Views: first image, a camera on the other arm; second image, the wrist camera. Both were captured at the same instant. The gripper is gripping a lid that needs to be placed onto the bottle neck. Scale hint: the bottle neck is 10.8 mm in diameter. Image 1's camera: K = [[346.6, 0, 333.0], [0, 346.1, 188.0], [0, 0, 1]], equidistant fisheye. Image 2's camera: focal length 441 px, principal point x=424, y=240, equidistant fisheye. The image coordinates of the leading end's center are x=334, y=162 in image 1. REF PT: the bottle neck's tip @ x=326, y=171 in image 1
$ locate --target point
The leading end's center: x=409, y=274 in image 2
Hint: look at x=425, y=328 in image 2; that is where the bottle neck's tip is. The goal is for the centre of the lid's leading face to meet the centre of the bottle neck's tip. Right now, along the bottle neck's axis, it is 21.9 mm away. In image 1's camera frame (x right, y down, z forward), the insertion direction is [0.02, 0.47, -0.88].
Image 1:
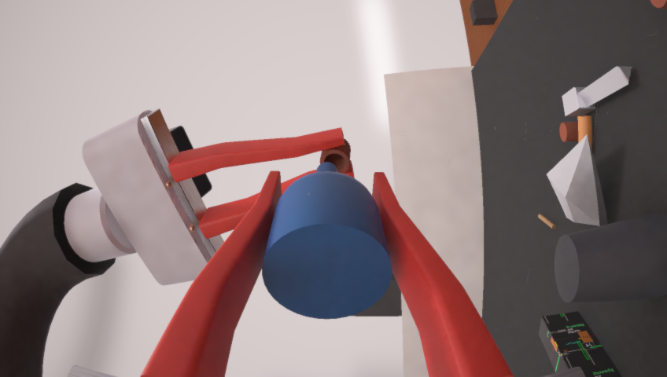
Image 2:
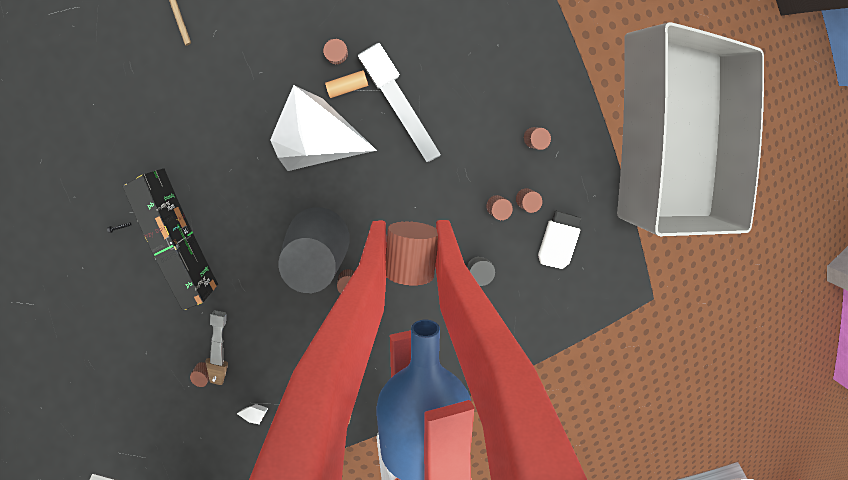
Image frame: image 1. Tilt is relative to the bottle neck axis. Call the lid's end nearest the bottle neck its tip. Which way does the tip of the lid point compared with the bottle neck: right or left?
Left
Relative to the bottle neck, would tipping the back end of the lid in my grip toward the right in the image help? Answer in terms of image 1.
No
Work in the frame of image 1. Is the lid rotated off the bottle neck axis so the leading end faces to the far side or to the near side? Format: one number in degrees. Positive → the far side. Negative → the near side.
7.8
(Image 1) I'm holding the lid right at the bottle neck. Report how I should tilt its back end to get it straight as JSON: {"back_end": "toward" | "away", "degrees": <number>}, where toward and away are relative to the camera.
{"back_end": "away", "degrees": 7.8}
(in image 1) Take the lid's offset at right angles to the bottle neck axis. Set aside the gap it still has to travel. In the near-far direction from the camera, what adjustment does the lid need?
Move it nearer the camera.
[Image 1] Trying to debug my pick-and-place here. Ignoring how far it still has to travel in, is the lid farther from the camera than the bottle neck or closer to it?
Farther
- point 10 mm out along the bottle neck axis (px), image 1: x=326, y=163
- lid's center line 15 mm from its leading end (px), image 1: x=336, y=149
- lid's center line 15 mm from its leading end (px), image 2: x=413, y=233
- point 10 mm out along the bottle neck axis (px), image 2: x=425, y=306
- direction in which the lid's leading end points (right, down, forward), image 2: [-0.11, 0.93, 0.34]
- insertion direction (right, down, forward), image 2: [-0.01, 0.88, 0.47]
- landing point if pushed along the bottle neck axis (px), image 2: x=409, y=323
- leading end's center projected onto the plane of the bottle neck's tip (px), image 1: x=335, y=179
